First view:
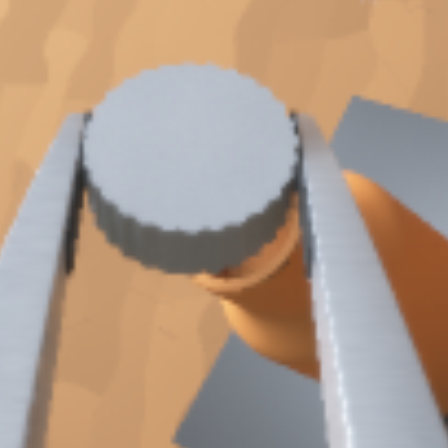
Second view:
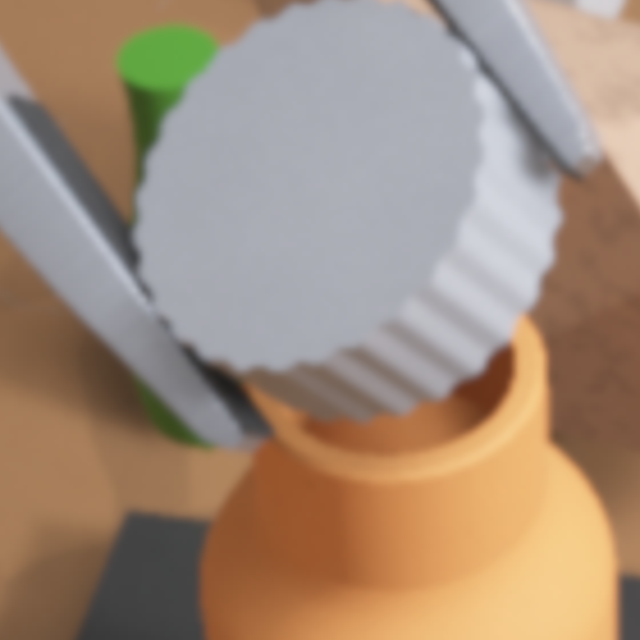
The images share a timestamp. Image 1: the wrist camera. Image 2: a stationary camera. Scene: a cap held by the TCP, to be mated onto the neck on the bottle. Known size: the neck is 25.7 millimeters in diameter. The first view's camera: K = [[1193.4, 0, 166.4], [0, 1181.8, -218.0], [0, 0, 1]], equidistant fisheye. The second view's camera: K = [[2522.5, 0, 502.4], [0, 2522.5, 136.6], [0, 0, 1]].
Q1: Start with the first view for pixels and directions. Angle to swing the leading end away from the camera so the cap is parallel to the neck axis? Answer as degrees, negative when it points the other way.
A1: -20.6
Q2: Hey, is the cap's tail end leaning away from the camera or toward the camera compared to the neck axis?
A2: toward
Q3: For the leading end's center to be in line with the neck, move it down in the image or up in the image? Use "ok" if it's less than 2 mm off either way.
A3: ok
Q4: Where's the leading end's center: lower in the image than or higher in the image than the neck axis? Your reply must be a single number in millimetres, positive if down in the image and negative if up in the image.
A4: +0.1
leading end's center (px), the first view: [190, 189]
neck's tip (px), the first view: [238, 220]
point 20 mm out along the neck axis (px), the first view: [170, 176]
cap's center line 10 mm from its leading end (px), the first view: [190, 152]
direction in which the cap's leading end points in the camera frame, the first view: [0.01, 0.81, 0.59]
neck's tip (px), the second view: [393, 365]
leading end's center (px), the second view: [385, 237]
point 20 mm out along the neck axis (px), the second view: [381, 187]
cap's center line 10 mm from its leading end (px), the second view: [321, 189]
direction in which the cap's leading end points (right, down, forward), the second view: [0.46, 0.40, 0.79]
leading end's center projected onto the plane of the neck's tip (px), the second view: [393, 364]
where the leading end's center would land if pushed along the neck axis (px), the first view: [238, 220]
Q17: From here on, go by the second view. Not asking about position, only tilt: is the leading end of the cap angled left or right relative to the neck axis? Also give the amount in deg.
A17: 28.0° right
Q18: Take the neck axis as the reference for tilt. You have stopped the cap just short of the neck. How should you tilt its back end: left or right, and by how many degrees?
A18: Right, 28.0°
